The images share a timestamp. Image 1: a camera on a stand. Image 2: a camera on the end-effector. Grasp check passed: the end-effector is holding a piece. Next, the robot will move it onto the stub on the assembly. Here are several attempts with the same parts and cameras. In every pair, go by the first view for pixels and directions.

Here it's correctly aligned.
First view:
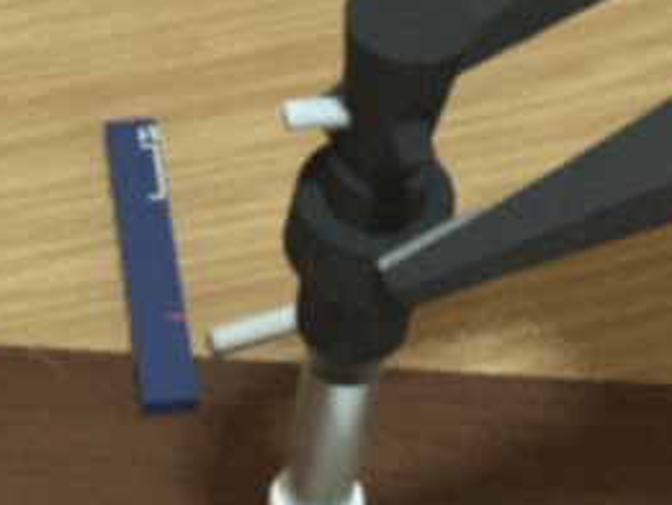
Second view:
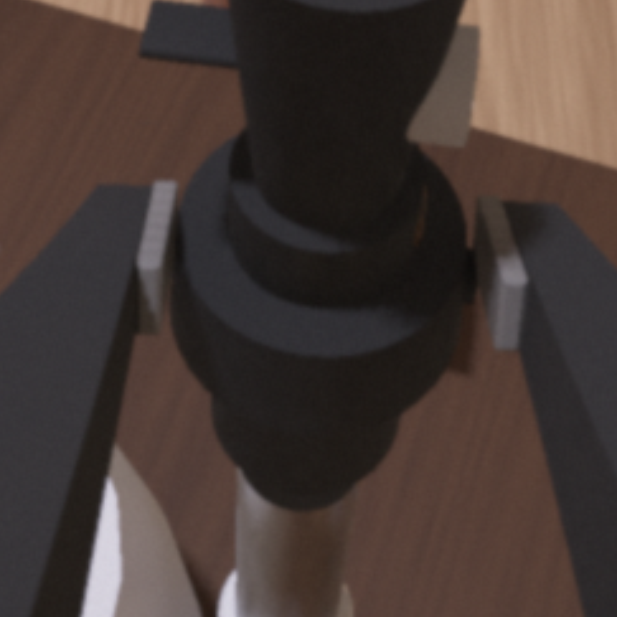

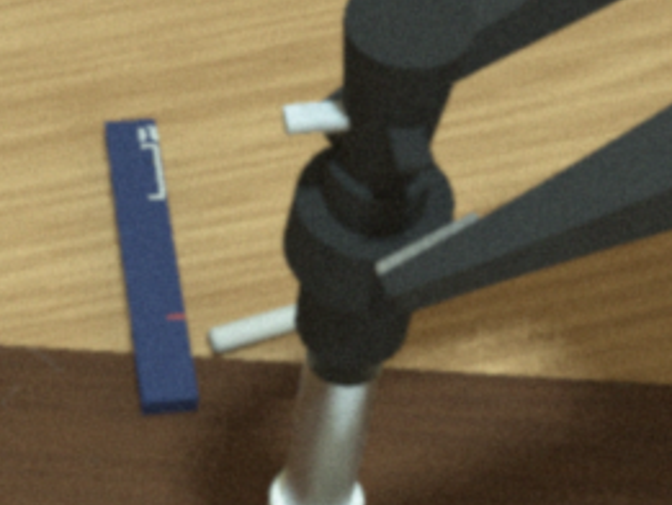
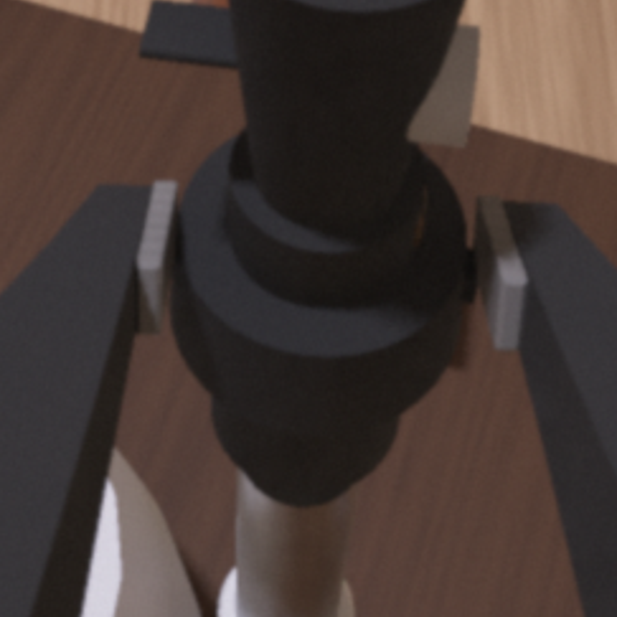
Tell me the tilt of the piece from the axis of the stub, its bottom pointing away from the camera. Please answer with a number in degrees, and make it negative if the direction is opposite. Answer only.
0.0
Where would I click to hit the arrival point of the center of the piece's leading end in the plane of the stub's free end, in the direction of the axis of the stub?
[344, 354]

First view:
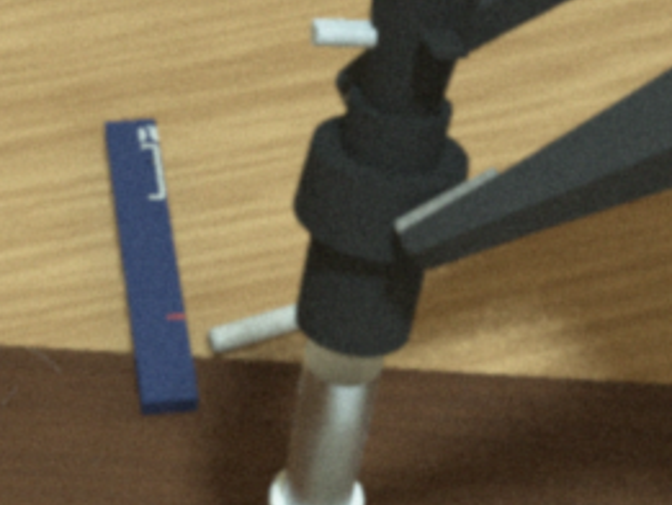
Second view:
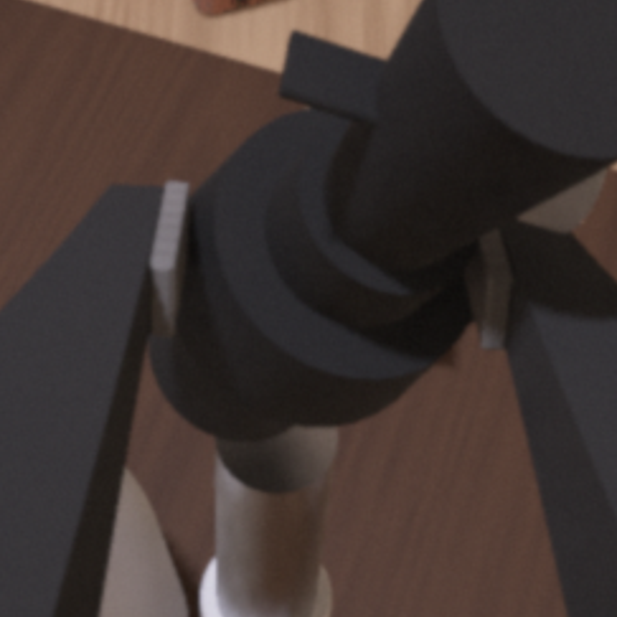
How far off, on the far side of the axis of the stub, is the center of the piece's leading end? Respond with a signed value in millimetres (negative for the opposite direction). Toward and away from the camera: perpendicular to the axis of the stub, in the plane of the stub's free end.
-5.8
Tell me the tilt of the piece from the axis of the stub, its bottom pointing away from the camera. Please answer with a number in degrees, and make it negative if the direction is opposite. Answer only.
-20.6
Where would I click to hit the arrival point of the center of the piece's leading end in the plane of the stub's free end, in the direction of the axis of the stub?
[341, 377]

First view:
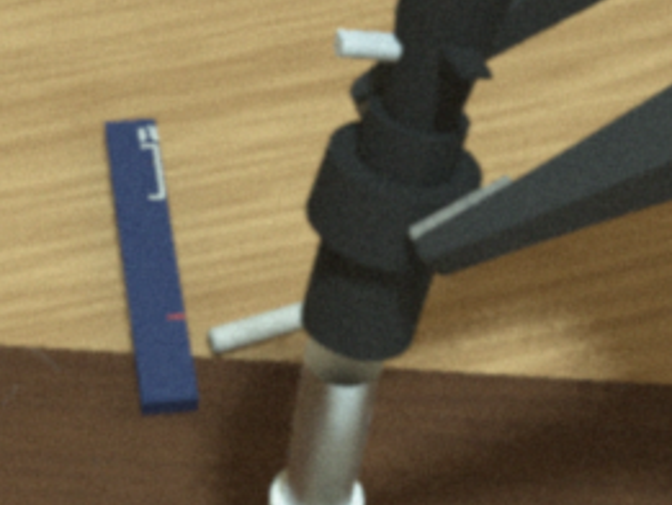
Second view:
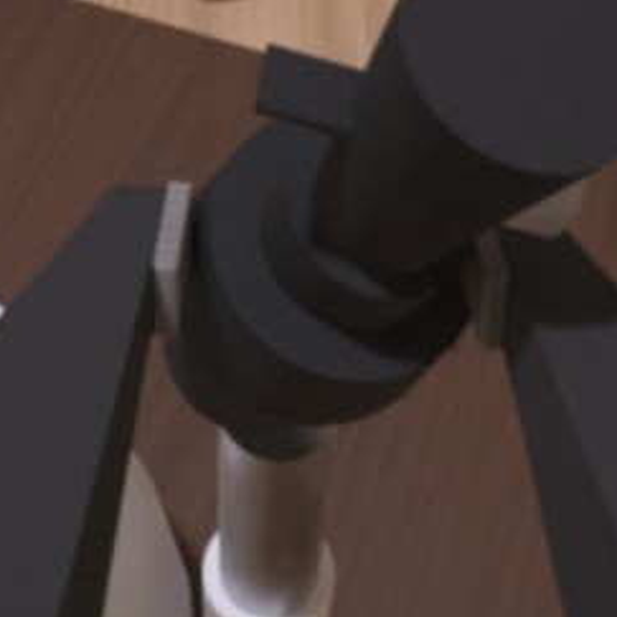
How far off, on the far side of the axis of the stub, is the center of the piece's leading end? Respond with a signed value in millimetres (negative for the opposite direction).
-3.6
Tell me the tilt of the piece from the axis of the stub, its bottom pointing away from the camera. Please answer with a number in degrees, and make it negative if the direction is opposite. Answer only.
-18.7
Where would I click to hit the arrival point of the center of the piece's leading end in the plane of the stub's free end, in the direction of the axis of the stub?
[347, 369]

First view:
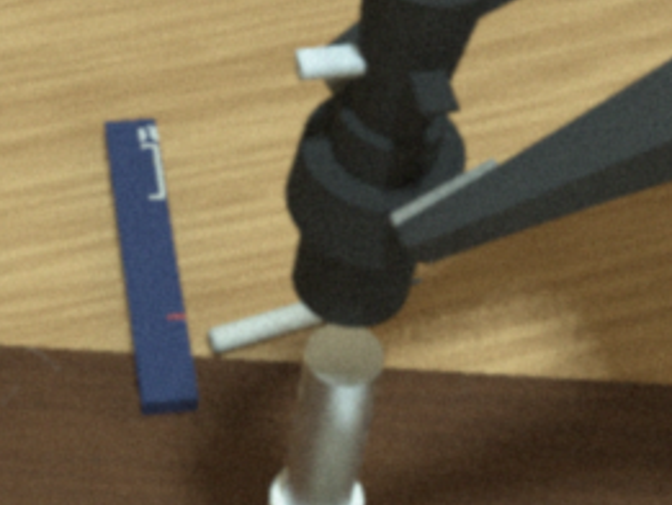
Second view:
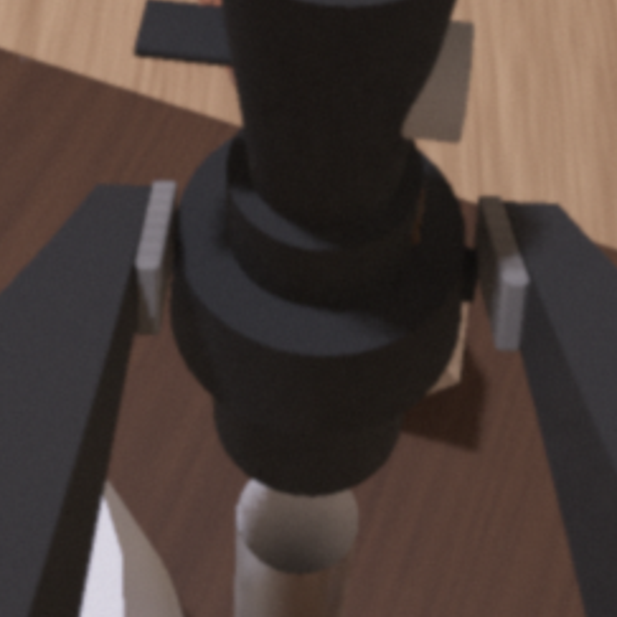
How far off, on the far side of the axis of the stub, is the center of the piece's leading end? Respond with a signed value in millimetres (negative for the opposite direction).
-0.8
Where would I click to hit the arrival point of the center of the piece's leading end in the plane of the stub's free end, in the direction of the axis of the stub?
[336, 356]

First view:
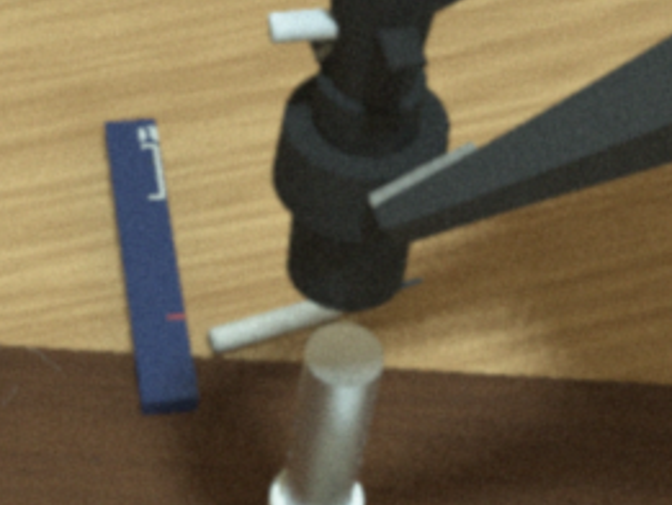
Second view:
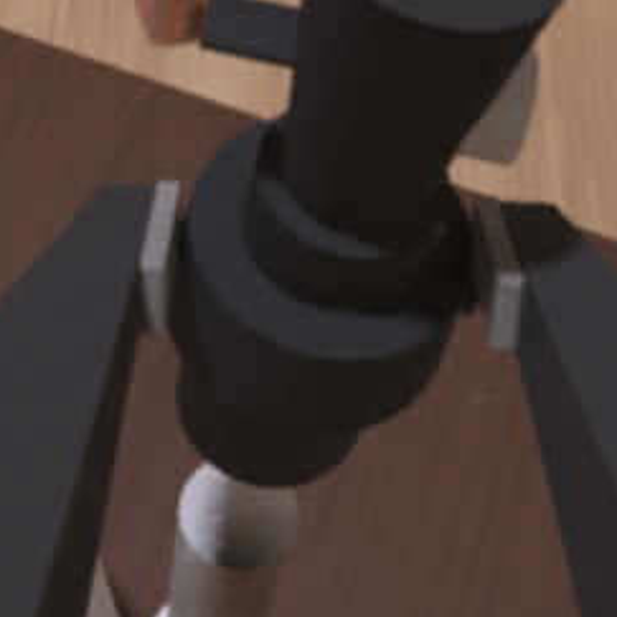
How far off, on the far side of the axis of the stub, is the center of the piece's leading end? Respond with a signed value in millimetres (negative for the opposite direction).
0.0
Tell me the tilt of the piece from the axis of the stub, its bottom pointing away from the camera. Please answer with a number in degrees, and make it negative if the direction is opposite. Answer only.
-3.9
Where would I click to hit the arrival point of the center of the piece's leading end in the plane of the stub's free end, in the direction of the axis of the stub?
[330, 352]
